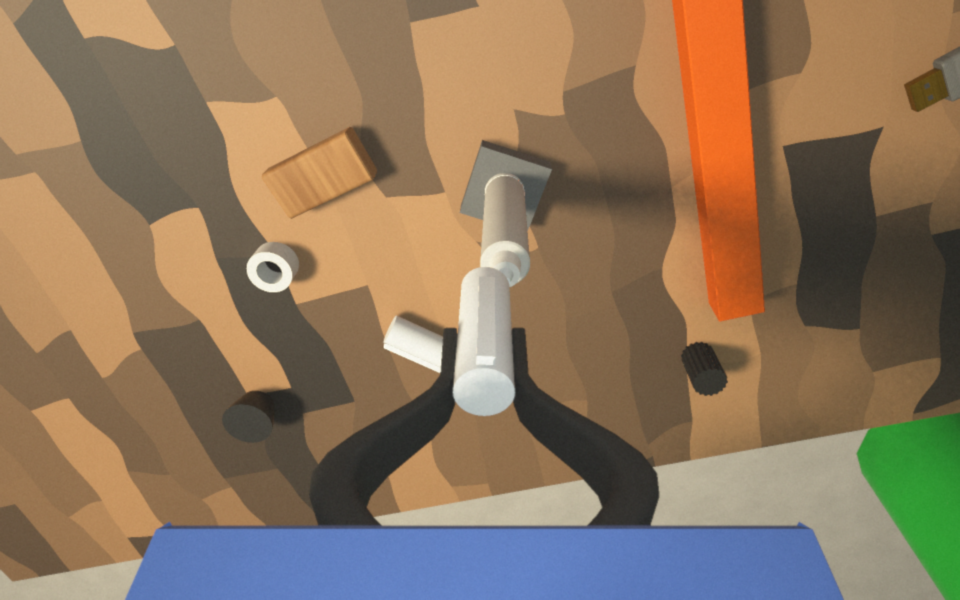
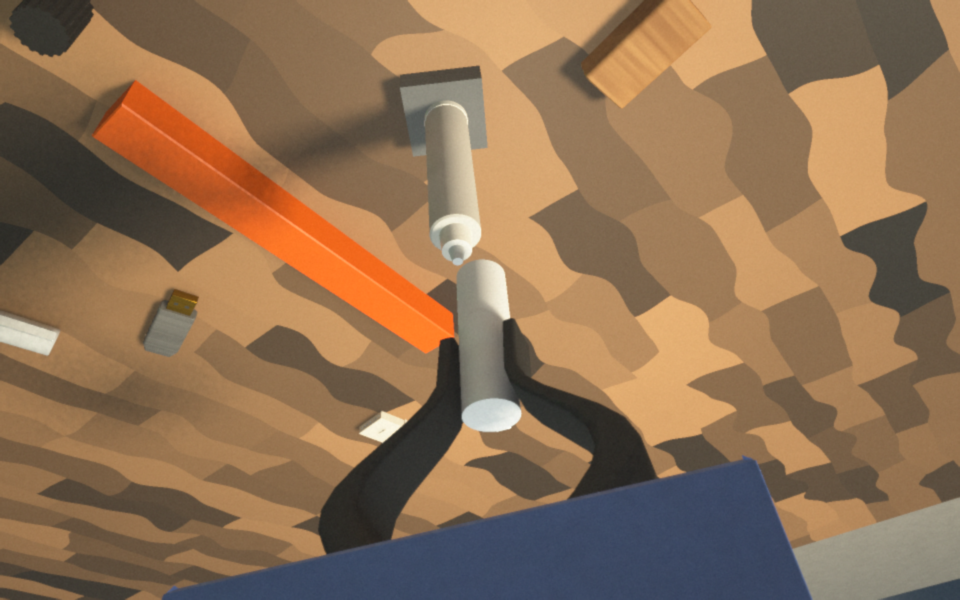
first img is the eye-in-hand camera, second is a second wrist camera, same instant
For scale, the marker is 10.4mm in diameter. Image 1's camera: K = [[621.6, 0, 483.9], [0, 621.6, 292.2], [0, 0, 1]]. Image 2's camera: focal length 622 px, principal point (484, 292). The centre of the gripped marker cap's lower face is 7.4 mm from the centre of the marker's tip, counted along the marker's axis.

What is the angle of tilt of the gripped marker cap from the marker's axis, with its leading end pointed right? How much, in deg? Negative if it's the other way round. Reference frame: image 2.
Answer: +2

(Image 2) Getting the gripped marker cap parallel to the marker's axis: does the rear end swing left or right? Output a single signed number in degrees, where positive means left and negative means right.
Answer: -2

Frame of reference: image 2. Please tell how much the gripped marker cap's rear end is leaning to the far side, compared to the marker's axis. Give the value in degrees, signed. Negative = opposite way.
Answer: -1

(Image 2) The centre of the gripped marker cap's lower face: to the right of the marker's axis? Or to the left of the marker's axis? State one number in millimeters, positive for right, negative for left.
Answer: +6.4

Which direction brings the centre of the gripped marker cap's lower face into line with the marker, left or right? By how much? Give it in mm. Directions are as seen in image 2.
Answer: 6.4 mm left

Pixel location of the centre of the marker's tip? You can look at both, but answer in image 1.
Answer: (505, 281)

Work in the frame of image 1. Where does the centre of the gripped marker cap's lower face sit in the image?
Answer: (485, 287)

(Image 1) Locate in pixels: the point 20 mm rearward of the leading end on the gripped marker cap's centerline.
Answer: (484, 324)

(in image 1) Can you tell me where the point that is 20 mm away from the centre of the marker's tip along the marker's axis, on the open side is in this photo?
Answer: (505, 315)

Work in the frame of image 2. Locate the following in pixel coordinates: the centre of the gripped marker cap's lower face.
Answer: (480, 276)

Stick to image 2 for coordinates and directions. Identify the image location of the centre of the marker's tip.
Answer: (457, 261)

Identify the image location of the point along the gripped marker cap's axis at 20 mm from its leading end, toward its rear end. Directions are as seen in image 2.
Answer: (484, 327)

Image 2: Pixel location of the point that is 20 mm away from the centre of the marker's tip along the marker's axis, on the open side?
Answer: (461, 310)

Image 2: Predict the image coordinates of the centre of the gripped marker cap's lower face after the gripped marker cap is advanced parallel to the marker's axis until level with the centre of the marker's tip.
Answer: (478, 259)

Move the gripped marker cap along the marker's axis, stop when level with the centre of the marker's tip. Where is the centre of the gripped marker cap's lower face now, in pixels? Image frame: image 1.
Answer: (486, 275)
